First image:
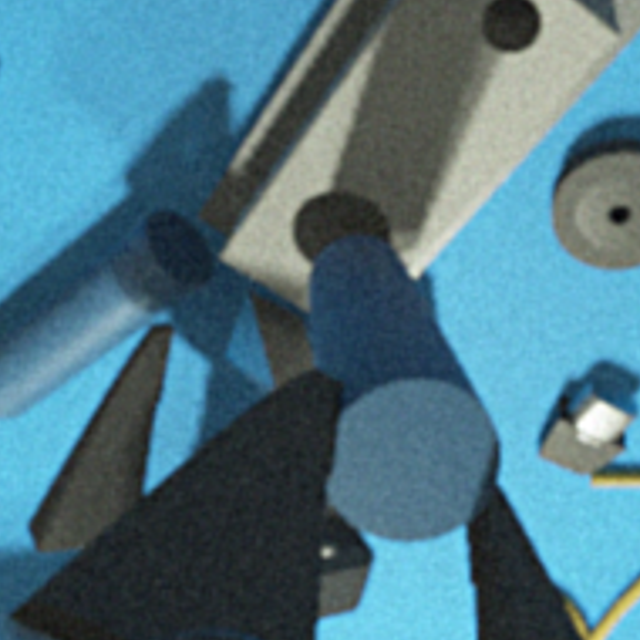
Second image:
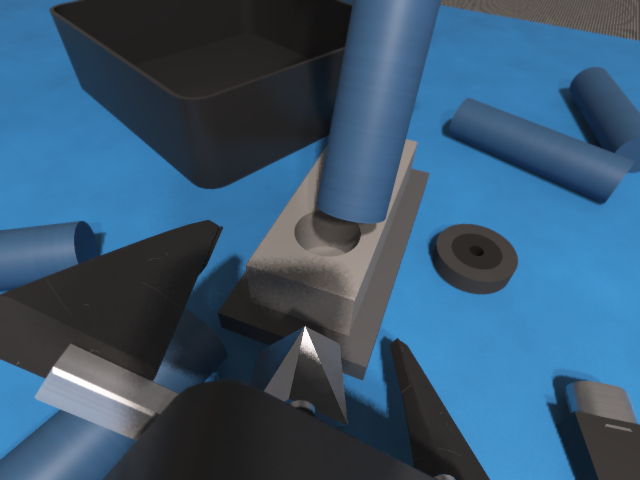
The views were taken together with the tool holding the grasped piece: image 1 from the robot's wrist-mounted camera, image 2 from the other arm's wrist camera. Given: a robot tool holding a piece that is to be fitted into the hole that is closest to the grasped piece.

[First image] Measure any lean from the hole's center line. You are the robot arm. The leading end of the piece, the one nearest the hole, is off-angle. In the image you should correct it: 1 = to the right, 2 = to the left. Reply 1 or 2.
1
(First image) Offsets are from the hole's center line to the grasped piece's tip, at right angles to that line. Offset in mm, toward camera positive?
-3.0 mm
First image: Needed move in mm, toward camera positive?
3.0 mm
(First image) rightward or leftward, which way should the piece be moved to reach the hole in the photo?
leftward
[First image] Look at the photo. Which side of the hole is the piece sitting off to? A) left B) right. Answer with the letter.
B
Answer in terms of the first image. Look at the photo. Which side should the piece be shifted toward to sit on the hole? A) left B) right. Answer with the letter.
A
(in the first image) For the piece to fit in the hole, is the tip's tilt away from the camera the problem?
Yes
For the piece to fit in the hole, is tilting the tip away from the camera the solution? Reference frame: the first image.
No
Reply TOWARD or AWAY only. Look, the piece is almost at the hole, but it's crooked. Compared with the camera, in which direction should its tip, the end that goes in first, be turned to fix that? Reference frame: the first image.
TOWARD
